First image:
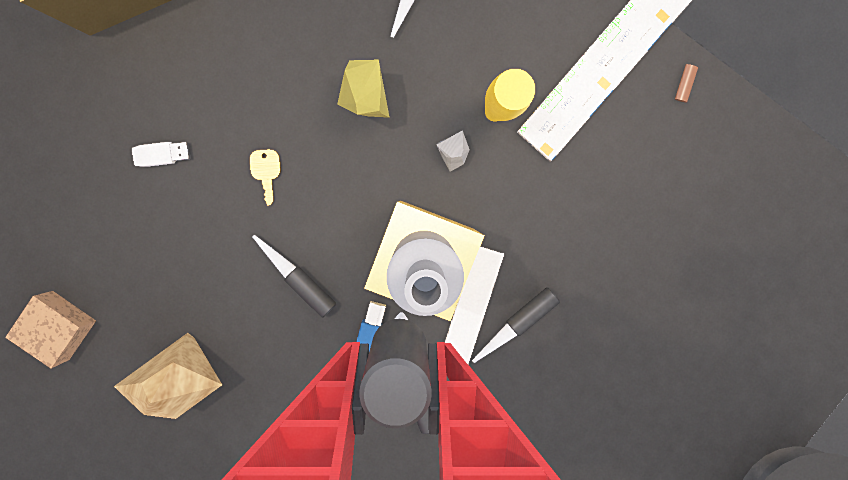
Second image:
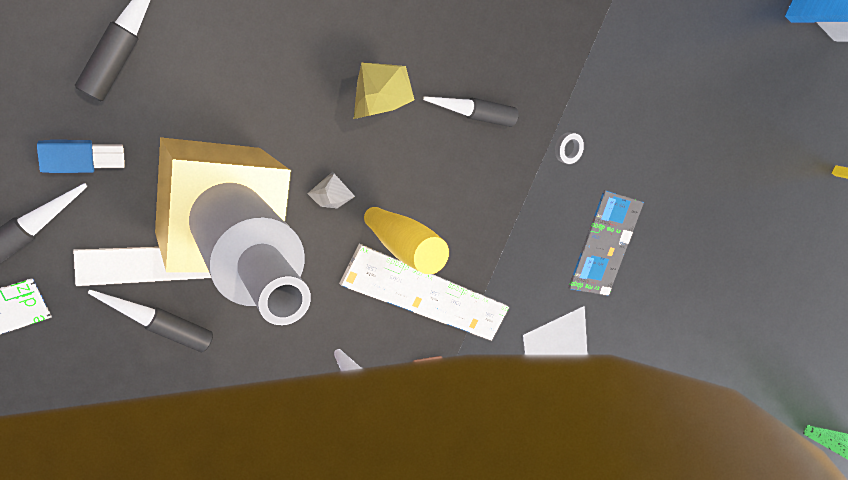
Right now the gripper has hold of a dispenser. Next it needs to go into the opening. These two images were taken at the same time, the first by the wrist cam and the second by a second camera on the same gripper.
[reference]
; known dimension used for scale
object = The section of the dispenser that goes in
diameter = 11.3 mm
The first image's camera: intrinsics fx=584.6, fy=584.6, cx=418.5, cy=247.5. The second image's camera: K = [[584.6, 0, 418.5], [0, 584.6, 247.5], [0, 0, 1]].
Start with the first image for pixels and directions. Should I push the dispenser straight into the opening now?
No. Shift the dispenser 9.0 mm right and 1.4 mm down in the image. Then push it straight in.
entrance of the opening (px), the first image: (426, 291)
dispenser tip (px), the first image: (401, 315)
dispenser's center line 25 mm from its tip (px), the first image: (400, 333)
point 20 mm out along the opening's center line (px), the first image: (426, 299)
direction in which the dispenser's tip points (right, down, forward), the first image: [-0.01, -0.09, 1.00]
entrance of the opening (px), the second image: (285, 301)
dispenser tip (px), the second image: (337, 352)
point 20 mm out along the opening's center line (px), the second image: (301, 324)
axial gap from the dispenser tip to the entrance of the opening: 57.7 mm
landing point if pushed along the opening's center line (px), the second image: (282, 277)
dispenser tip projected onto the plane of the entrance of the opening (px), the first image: (405, 288)
